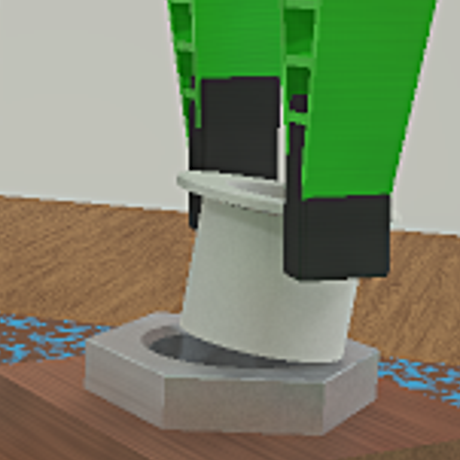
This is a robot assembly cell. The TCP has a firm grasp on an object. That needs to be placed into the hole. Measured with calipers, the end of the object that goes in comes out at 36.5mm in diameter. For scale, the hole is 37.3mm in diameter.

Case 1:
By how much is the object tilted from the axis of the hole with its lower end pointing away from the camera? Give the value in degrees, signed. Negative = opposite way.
-2
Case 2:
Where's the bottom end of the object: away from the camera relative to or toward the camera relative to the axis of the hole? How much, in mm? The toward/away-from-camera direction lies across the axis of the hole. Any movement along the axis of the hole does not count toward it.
Hard to tell from this view: probably between 12.0 mm toward and 0.0 mm. A closer look or another angle would help.
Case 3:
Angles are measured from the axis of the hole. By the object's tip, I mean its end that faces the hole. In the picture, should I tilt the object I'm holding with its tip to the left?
No
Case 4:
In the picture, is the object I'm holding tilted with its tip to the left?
Yes
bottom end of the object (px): (260, 338)
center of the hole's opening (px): (232, 343)
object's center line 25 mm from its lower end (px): (282, 228)
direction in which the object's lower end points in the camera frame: [-0.17, 0.97, 0.15]
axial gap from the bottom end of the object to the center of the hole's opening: 2.7 mm
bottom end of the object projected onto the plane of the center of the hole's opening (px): (259, 350)
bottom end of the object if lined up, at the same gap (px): (233, 332)
